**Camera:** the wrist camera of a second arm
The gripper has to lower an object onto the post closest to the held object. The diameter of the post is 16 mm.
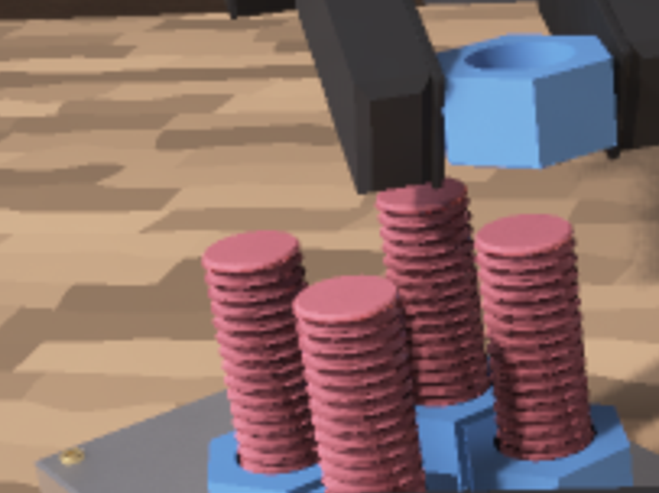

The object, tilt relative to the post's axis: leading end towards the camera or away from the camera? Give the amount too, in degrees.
towards, 1 degree
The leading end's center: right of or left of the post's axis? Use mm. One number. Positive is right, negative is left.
+2.0
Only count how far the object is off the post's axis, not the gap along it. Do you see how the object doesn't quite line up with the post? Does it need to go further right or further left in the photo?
It needs to go further left.
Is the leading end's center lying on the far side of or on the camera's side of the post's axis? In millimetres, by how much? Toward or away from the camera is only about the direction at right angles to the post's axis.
far side, 5.5 mm
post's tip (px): (523, 230)
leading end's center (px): (527, 142)
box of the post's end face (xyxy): [477, 213, 570, 248]
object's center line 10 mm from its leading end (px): (522, 79)
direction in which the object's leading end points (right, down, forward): [0.08, 0.91, 0.41]
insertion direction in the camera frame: [0.09, 0.90, 0.43]
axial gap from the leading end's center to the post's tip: 12.3 mm
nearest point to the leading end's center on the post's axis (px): (516, 154)
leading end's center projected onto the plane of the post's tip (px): (535, 217)
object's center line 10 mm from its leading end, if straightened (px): (521, 79)
